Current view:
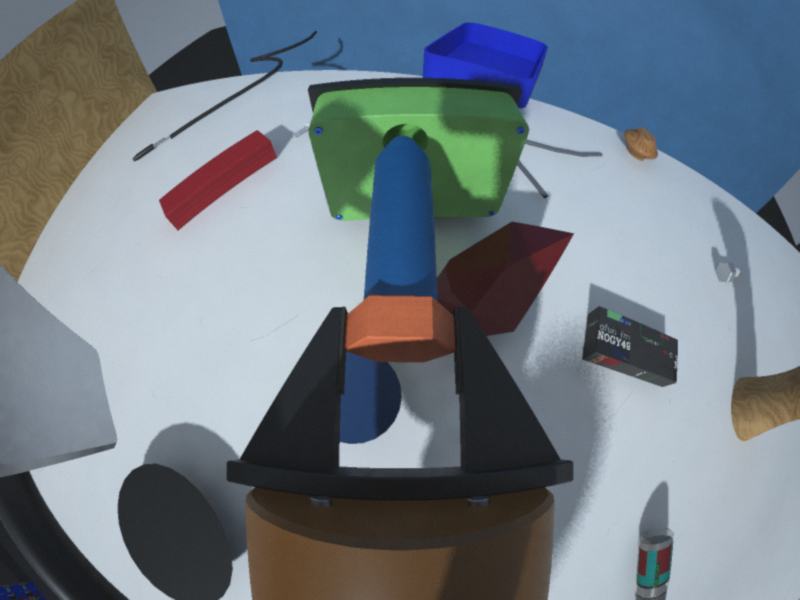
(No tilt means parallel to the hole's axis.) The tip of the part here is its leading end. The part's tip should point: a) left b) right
a

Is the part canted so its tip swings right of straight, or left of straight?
Right

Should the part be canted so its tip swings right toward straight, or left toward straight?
Left

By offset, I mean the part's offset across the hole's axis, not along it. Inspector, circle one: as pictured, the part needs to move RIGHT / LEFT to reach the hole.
Right

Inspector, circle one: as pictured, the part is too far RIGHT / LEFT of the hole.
Left

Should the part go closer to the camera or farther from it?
Farther
